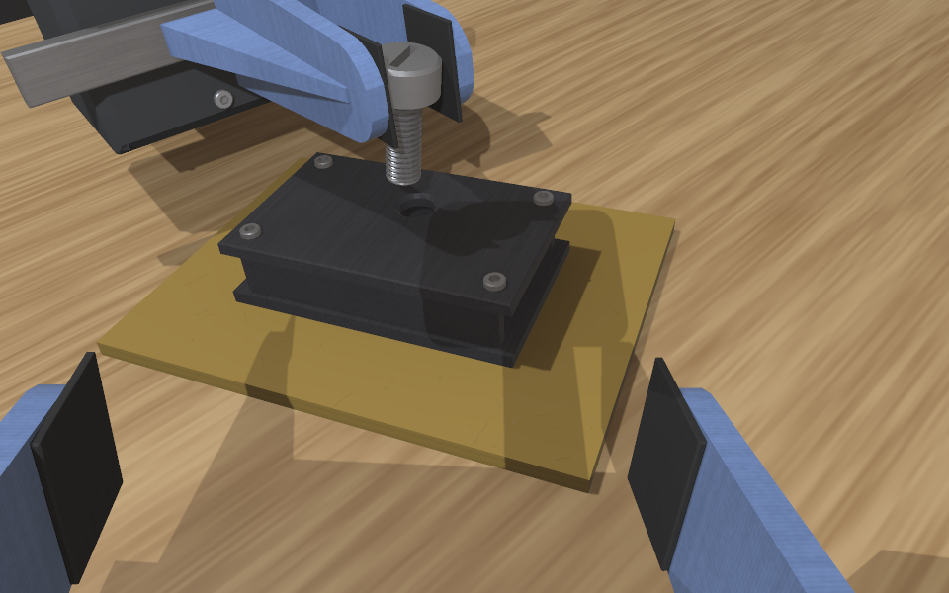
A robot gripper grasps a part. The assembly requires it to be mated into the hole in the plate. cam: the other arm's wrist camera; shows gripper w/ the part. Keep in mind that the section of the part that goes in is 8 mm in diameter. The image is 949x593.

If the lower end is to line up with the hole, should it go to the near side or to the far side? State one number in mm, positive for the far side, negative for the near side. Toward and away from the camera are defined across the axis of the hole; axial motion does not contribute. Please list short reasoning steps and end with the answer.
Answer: Lower end at (403, 176), hole at (416, 204)
Gap along the axis ≈ 11.3 mm
Pushed straight in, it lands at (408, 218)
Its miss has a component of 12.9 px to the near side
Scale that way ≈ 2.29 px/mm
Offset = 12.9 / 2.29 = 5.6 mm
So: +5.6
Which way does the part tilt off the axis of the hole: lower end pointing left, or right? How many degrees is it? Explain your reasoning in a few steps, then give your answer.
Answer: Lower end at (403, 176)
20 mm back along its center line: (403, 94)
If it were straight, that would be at (393, 92)
The difference has a component of 10.4 px right
At about 4.84 px/mm, that's 10.4 / 4.84 = 2.1 mm
Its rear end leans asin(2.1 / 20) = 6° that way, so its lower end points left
So: left, 6°
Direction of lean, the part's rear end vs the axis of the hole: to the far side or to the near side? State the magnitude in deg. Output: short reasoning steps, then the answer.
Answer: Lower end at (403, 176)
20 mm back along its center line: (403, 94)
If it were straight, that would be at (393, 92)
The difference has a component of 2.2 px to the near side
At about 2.04 px/mm, that's 2.2 / 2.04 = 1.1 mm
Its rear end leans asin(1.1 / 20) = 3° that way, so its lower end points to the far side
So: near side, 3°
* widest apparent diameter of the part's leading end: 34 px
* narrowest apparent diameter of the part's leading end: 19 px
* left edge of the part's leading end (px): (386, 176)
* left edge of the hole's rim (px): (398, 206)
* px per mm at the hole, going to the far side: 2.2
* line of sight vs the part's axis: 57°
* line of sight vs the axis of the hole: 58°
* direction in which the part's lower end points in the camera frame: [-0.07, 0.74, 0.67]
